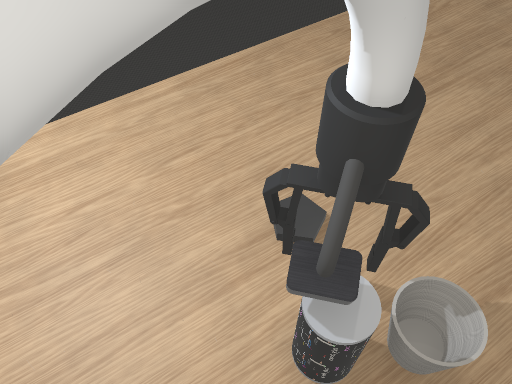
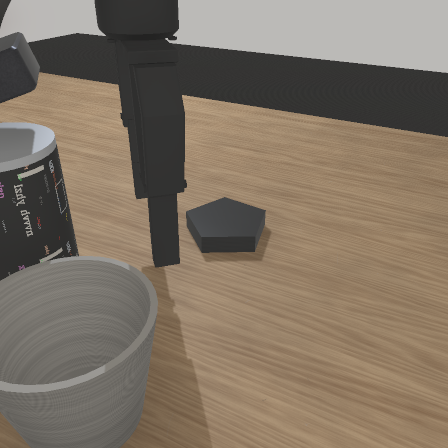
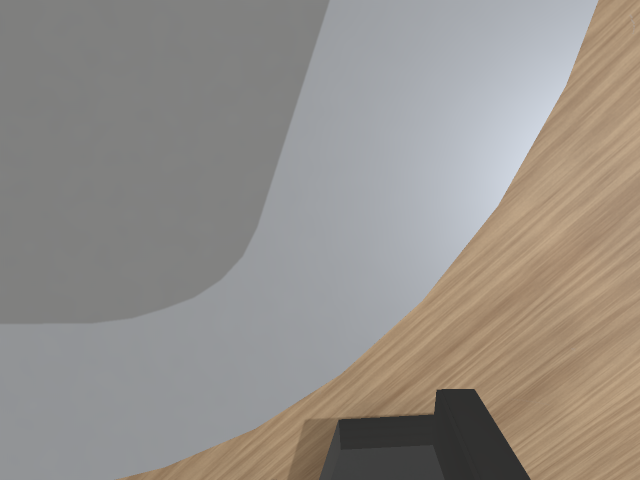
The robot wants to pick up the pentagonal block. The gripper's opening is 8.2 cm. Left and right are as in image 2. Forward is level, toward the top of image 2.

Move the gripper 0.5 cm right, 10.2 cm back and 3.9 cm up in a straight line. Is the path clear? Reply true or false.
false
